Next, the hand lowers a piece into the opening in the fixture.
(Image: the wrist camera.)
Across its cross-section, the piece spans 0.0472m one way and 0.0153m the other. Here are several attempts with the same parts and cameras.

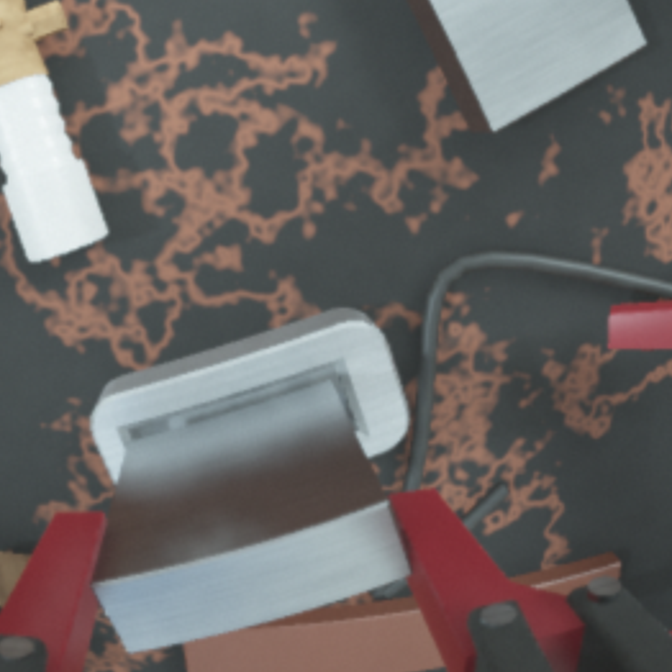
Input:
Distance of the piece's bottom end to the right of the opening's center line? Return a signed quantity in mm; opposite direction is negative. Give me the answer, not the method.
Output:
-1.2
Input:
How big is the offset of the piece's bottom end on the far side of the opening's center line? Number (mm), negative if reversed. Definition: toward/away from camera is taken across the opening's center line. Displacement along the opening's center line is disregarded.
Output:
0.2
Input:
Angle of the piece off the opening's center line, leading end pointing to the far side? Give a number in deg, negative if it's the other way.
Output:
0

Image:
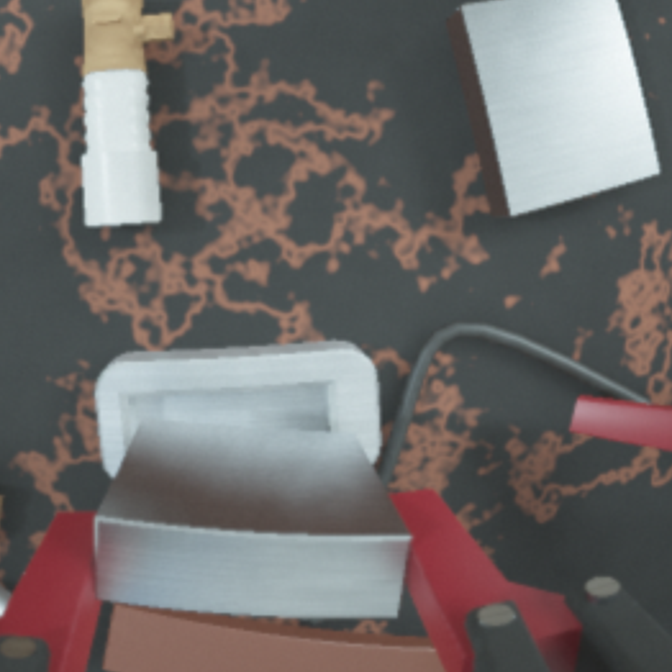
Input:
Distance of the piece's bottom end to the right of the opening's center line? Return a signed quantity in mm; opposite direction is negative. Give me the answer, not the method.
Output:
3.8
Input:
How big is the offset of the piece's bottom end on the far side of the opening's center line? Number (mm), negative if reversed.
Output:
1.5
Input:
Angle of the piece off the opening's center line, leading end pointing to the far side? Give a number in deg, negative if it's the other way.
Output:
0

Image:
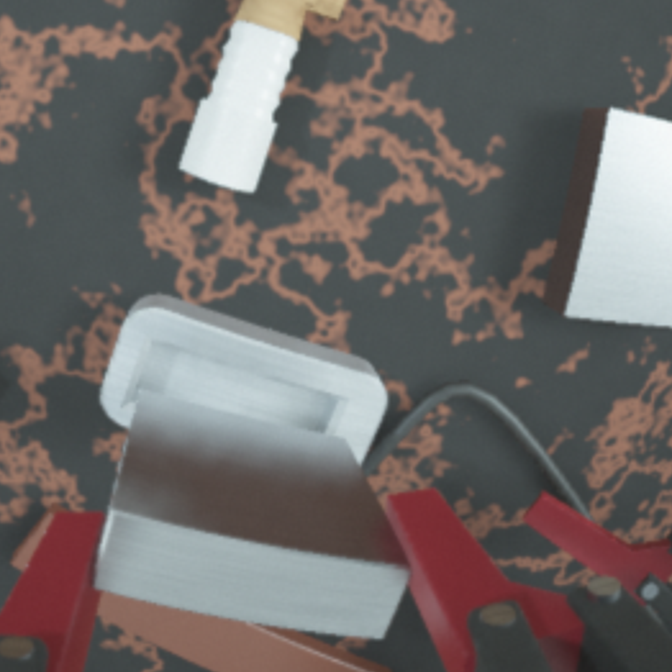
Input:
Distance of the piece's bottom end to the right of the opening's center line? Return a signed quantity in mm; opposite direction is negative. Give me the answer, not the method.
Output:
-0.2
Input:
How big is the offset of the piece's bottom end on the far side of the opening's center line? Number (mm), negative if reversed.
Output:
0.0
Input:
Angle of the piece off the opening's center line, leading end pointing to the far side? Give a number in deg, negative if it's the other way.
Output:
4

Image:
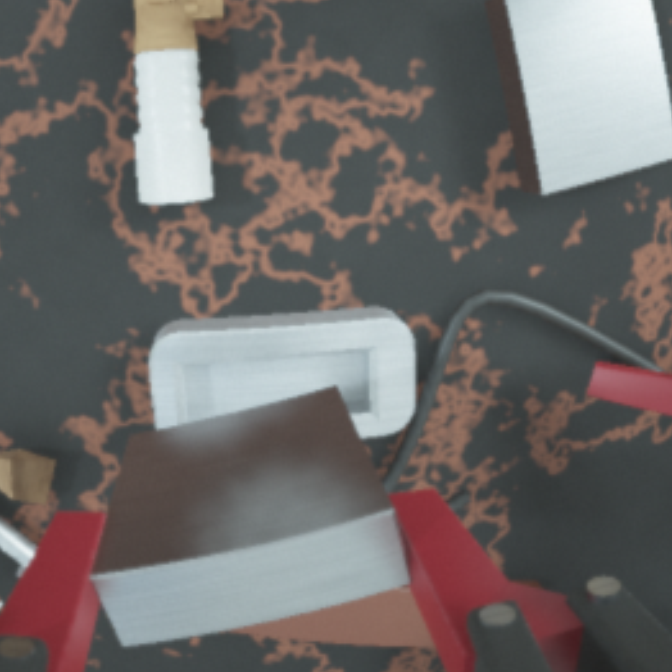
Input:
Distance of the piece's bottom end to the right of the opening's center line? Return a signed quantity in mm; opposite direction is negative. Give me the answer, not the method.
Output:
-10.2
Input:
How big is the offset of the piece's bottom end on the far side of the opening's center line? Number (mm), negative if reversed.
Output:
-1.4
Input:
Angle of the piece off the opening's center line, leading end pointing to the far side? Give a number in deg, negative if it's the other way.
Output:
0

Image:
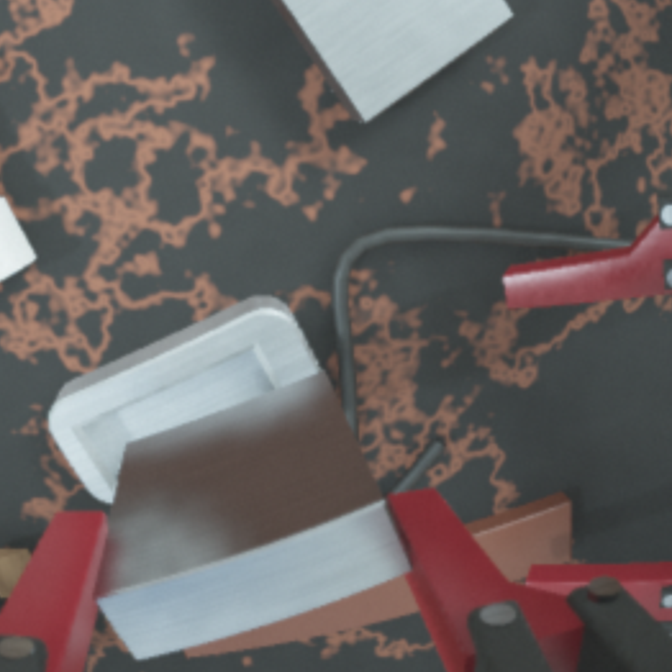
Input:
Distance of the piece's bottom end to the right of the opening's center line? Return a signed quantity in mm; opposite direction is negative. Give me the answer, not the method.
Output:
13.0
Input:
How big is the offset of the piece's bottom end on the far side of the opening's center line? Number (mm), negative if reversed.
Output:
-6.8
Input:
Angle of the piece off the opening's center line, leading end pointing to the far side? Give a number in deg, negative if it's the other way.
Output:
0

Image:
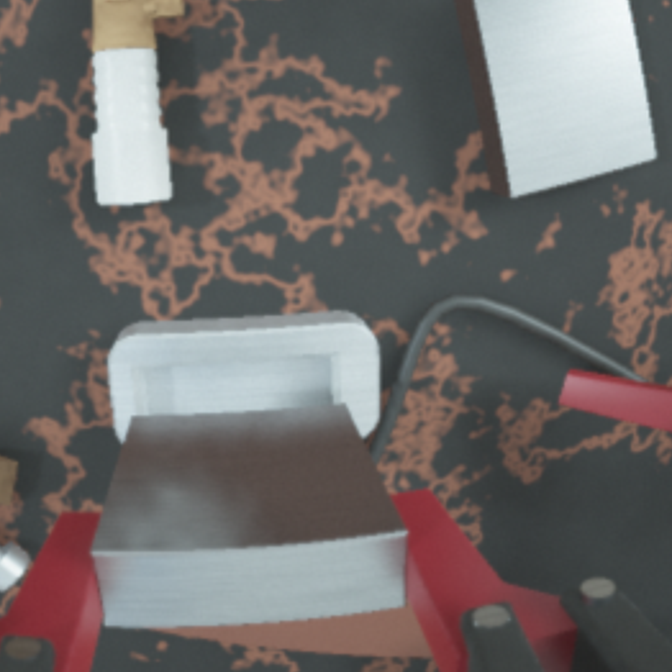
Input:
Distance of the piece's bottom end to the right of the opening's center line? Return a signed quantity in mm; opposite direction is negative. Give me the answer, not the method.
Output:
0.0
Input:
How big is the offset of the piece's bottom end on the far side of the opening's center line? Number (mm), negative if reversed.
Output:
0.0
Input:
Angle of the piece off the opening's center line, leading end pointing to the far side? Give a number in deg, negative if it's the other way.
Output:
0

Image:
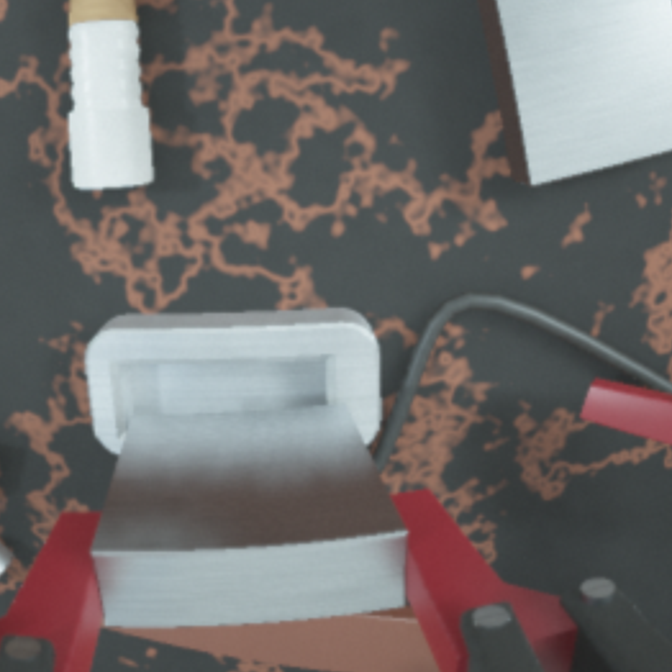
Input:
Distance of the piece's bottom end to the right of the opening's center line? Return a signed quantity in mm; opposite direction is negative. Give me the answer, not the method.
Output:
5.5
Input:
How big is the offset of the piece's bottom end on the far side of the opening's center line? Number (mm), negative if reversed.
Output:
3.8
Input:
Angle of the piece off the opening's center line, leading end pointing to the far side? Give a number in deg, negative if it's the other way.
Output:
2

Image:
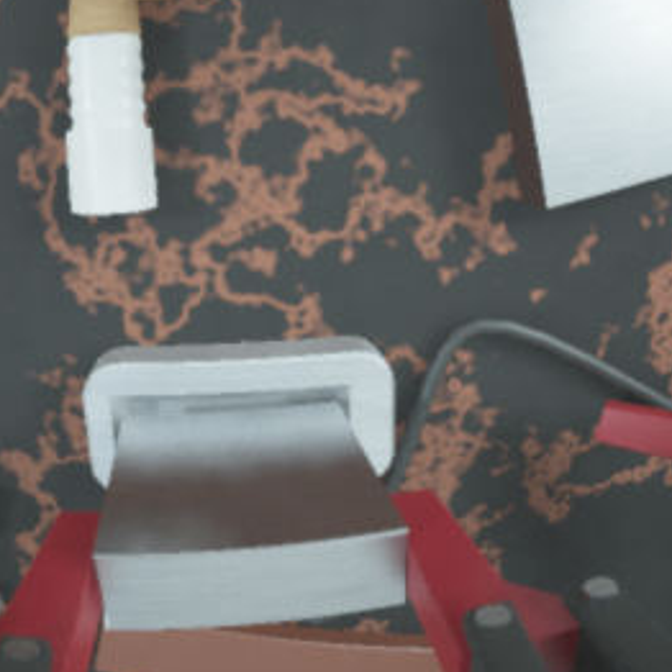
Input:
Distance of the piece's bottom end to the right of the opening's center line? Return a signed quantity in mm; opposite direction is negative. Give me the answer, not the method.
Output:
0.1
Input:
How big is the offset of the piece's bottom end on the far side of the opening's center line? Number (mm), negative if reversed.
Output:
0.0
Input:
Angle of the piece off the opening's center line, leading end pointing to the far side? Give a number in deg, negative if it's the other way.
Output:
0
